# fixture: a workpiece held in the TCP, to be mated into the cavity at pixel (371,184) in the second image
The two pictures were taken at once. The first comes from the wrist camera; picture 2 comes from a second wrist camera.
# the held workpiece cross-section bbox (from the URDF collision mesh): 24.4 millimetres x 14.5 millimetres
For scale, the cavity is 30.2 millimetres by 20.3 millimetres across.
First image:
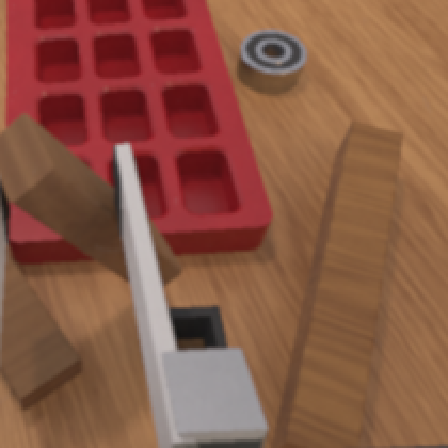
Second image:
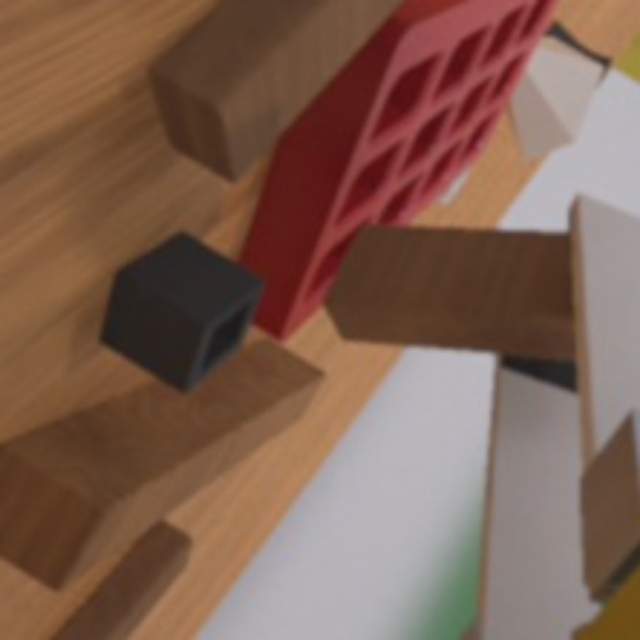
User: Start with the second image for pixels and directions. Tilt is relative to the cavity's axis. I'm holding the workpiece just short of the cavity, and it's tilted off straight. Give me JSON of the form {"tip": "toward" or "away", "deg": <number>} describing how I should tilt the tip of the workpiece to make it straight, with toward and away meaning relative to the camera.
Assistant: {"tip": "toward", "deg": 20.2}

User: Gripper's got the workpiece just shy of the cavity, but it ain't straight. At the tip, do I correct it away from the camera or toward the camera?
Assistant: Toward

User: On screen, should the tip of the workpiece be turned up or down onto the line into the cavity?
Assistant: up

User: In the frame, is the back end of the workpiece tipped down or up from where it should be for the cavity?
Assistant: up

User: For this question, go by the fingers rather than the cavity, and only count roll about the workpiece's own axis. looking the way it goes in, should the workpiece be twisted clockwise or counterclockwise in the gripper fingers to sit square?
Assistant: clockwise

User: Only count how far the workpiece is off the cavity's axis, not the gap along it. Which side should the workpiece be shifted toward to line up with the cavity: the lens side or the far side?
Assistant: the far side

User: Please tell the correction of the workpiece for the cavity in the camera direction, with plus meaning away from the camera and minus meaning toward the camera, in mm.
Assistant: +34.3 mm

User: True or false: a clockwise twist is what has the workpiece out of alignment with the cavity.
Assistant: False

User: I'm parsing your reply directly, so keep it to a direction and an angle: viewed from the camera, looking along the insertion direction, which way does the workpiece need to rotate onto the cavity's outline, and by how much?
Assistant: clockwise 20.3°

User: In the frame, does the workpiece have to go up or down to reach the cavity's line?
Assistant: It has to go up in the frame.

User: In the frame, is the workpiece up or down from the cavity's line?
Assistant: It's down from the line in the frame.

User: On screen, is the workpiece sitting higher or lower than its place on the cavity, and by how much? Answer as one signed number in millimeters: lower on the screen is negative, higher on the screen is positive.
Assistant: -22.3 mm
